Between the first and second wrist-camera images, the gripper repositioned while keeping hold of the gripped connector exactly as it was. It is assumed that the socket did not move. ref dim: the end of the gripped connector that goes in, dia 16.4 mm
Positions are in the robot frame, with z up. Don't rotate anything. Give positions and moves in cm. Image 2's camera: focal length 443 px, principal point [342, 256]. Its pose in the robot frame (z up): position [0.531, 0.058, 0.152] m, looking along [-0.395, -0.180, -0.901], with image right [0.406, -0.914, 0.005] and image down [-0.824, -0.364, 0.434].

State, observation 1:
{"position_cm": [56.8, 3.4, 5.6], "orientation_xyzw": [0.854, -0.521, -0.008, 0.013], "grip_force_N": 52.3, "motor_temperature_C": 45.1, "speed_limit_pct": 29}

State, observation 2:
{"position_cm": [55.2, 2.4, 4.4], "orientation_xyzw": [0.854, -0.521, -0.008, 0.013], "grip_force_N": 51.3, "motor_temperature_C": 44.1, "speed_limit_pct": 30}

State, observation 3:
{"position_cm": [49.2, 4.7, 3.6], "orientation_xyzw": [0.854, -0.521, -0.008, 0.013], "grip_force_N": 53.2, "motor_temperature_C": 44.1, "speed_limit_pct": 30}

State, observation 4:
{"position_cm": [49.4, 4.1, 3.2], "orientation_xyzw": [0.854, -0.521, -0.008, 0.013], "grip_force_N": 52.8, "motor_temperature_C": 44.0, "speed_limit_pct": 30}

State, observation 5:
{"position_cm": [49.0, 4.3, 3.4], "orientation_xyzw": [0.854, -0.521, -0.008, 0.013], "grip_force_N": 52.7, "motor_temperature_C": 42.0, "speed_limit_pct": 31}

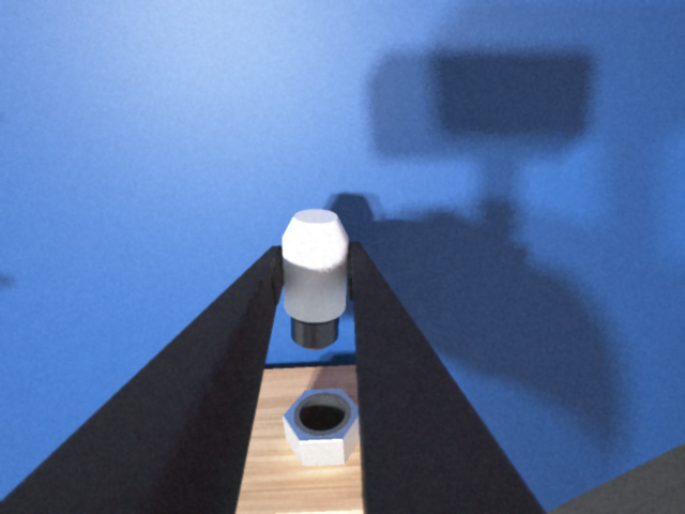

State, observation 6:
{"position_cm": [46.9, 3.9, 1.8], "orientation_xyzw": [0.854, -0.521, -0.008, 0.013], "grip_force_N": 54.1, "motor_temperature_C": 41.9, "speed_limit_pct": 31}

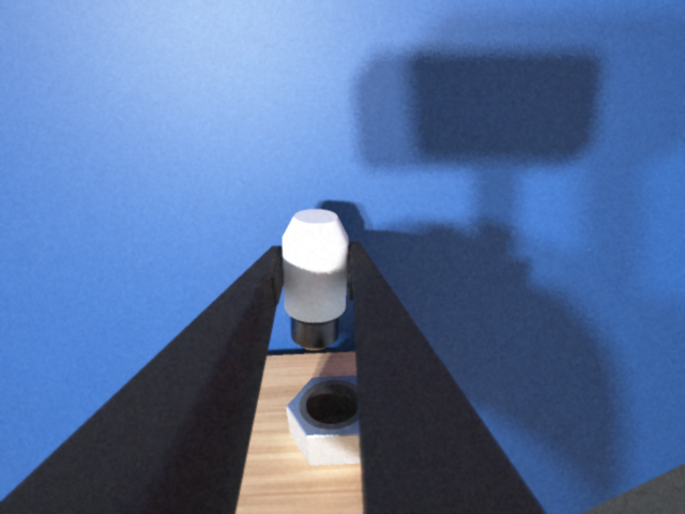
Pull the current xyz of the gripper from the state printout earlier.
[46.9, 3.9, 1.8]
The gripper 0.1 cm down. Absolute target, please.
[46.9, 3.9, 1.7]
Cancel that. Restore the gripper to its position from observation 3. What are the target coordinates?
[49.2, 4.7, 3.6]
